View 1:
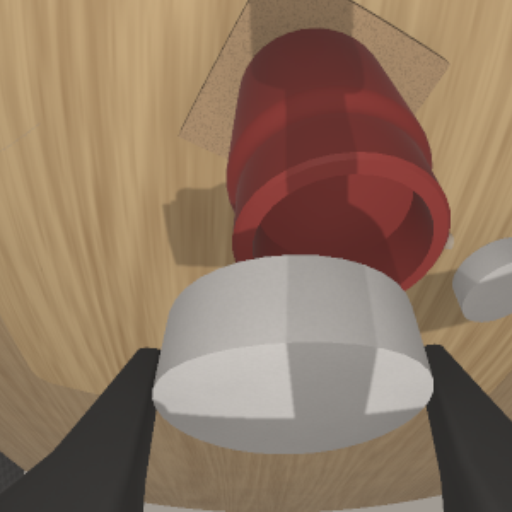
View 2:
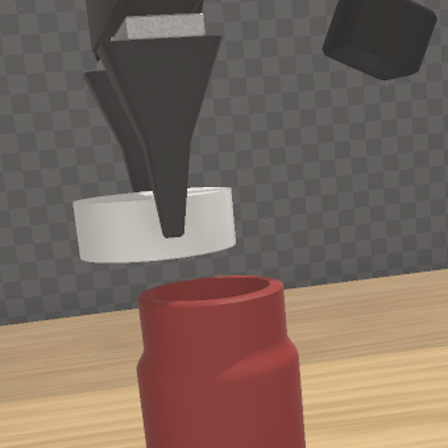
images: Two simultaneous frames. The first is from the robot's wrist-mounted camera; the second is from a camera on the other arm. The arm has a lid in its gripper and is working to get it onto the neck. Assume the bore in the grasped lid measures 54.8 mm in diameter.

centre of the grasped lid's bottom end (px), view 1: (291, 337)
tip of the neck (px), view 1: (345, 249)
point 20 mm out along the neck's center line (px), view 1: (357, 314)
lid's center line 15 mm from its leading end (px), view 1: (293, 391)
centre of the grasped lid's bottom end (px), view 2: (158, 250)
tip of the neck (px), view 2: (210, 288)
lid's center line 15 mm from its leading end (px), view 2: (154, 210)
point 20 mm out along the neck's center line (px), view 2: (204, 234)
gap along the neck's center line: 14.6 mm
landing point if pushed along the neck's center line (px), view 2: (163, 288)
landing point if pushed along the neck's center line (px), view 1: (288, 292)
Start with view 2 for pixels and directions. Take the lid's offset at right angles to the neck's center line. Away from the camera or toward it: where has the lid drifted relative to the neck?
Away from it
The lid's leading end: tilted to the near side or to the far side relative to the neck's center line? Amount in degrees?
0°
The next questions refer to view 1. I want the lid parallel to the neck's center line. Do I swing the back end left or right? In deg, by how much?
0°
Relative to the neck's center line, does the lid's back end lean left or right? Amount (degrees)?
0°
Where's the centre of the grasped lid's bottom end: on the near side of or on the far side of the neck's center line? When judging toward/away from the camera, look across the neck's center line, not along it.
far side
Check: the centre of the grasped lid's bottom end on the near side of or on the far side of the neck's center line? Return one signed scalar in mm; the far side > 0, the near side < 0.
13.6
